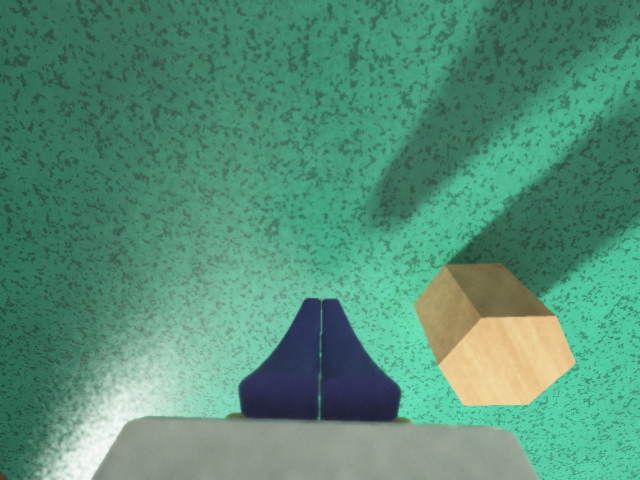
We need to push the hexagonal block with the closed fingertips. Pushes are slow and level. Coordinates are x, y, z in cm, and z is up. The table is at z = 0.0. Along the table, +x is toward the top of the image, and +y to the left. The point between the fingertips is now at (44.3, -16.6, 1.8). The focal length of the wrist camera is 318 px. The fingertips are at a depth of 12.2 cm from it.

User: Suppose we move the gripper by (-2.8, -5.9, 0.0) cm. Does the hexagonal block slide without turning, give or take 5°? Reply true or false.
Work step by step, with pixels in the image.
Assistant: The push goes from (321, 312) to (461, 368).
In the image, it goes mostly right.
The center of mass is at (483, 330).
The push's line passes below the center of mass.
Pushing right, below the center of mass, turns it counterclockwise.
Answer: false

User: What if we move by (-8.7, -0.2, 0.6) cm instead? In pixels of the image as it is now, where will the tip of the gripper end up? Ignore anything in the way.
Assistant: (325, 469)
